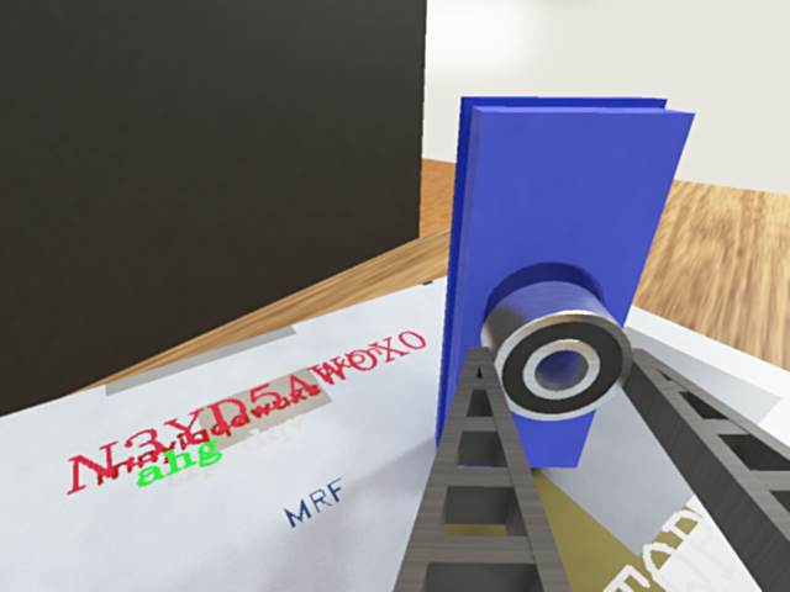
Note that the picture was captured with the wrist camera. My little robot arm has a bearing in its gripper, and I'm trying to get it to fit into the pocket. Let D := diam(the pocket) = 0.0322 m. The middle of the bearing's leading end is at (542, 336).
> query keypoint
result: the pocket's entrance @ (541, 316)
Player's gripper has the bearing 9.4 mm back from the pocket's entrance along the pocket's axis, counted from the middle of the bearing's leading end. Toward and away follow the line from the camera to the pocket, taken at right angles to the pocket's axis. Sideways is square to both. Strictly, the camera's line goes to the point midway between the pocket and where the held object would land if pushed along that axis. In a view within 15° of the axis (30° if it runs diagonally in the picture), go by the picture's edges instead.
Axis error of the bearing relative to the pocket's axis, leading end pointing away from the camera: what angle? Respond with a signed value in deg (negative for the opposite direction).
0
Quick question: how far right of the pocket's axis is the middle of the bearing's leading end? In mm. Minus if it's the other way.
-2
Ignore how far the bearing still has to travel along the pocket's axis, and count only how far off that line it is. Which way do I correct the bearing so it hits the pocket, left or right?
right
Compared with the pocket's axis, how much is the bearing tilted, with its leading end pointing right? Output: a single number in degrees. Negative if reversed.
0
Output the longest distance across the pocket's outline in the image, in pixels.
120
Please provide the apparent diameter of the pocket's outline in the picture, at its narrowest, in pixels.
94
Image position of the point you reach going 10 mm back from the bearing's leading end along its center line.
(555, 360)
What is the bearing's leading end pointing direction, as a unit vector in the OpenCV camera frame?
[0.01, -0.49, 0.87]
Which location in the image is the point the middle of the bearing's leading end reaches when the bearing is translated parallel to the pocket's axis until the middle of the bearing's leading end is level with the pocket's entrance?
(532, 317)
